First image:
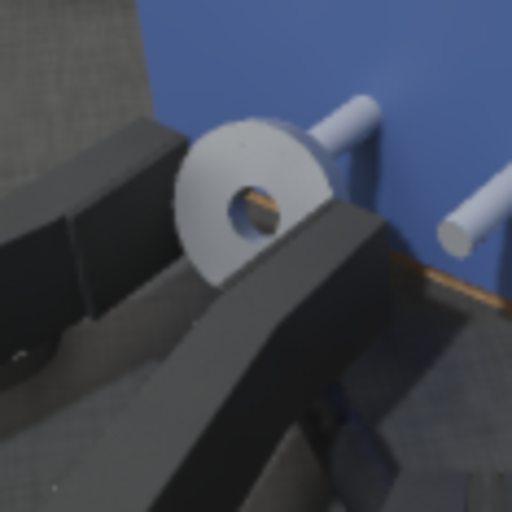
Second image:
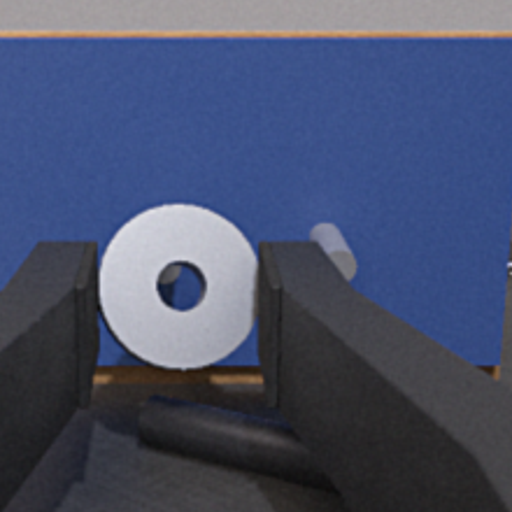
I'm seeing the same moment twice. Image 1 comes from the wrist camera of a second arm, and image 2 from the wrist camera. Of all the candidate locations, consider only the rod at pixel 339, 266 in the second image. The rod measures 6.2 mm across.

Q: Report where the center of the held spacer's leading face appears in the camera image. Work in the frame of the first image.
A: [271, 208]
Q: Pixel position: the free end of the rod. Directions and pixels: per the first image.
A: [454, 239]
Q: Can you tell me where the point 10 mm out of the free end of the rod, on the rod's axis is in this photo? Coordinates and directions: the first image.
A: [414, 273]
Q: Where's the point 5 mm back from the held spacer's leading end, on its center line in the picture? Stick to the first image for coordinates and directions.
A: [255, 214]
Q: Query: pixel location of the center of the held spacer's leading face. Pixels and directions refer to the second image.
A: [175, 290]
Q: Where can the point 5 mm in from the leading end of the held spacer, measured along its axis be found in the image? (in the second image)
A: [181, 286]
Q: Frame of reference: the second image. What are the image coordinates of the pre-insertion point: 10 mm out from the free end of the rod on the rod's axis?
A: [347, 283]
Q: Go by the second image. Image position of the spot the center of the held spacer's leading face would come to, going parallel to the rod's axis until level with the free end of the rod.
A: [175, 277]
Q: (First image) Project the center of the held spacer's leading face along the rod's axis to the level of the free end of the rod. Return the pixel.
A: [302, 185]
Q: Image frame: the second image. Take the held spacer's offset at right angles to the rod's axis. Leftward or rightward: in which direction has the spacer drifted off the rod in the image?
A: Leftward
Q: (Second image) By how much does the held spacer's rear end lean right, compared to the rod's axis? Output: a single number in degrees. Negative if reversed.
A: 16
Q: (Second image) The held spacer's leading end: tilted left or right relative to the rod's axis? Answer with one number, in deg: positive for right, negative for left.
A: -16
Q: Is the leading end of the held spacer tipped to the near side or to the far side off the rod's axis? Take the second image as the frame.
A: Far side
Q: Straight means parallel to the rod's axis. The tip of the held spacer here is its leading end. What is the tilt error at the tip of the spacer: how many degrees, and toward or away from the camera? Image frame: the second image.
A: 22° away from the camera
